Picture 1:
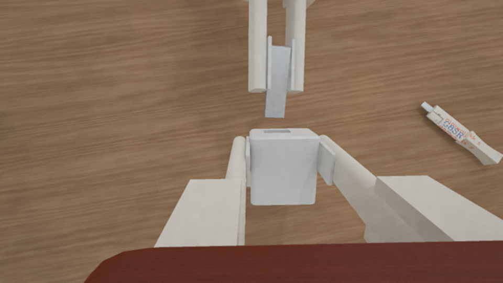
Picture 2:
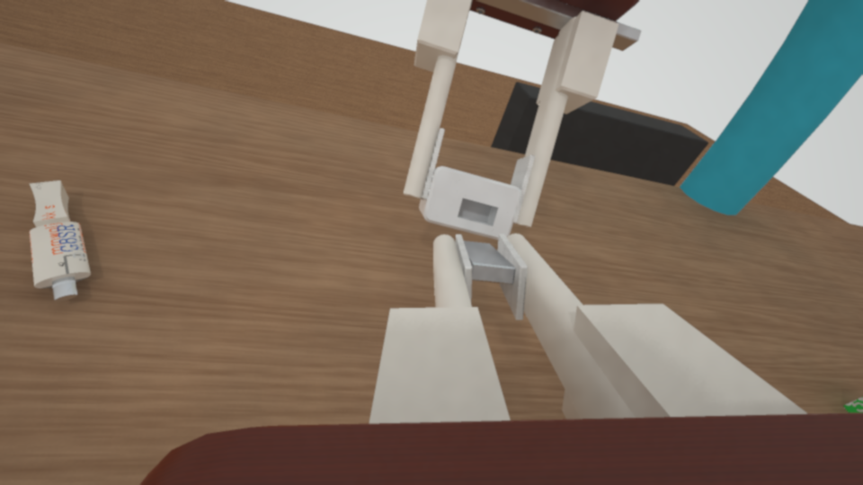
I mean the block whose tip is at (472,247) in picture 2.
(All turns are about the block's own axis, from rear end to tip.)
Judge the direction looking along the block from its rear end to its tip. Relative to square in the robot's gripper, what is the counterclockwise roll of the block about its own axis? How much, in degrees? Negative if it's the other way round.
-7
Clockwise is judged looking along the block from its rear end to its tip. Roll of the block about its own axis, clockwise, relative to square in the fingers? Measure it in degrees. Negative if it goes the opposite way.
7
